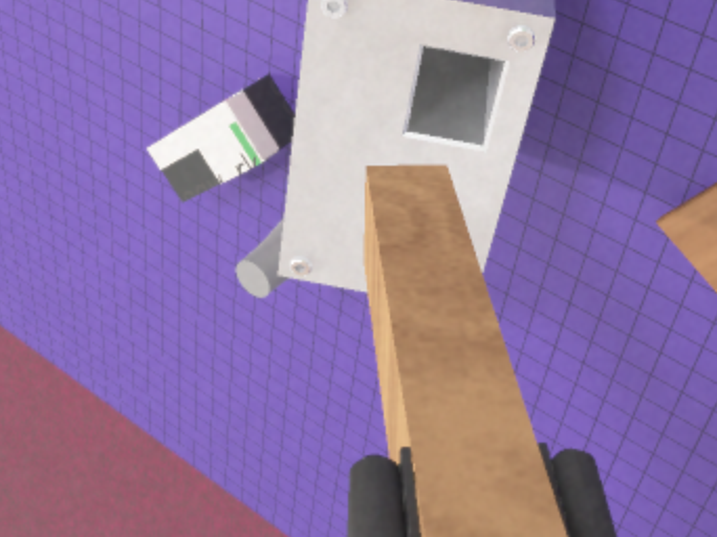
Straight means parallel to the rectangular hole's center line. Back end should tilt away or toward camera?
away
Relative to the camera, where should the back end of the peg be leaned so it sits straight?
Away from the camera
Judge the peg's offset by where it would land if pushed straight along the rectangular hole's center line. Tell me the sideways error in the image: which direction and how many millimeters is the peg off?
Left, 6.6 mm
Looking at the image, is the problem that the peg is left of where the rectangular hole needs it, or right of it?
It's left of it.
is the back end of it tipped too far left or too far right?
right
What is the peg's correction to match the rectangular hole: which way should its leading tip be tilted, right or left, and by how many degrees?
Right, 10 degrees
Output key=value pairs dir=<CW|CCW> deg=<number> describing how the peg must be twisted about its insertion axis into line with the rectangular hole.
dir=CW deg=7
